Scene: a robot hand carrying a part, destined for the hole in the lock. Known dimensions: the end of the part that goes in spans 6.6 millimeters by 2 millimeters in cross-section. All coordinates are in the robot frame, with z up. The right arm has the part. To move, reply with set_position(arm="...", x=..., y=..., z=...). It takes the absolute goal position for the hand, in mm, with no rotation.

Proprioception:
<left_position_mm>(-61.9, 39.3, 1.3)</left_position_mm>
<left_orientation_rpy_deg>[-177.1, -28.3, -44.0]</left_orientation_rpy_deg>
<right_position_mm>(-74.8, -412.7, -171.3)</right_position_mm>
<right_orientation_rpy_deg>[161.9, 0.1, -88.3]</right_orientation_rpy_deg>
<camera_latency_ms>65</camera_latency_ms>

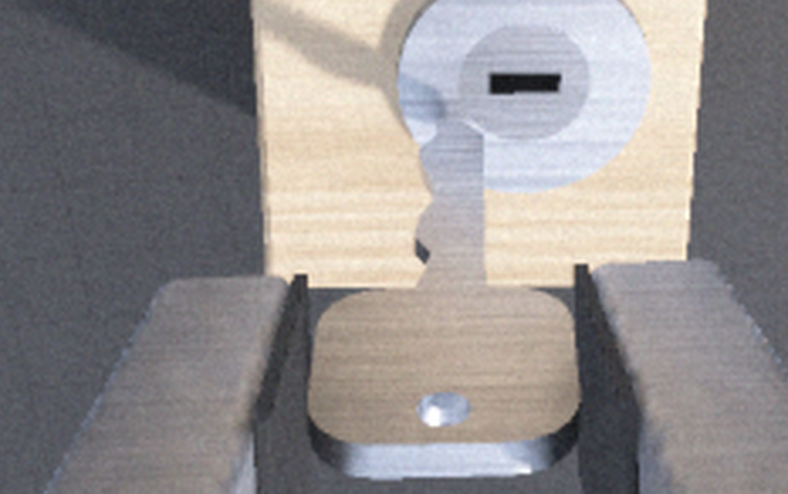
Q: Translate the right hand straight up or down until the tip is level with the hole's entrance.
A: set_position(arm="right", x=-74.8, y=-412.7, z=-172.7)
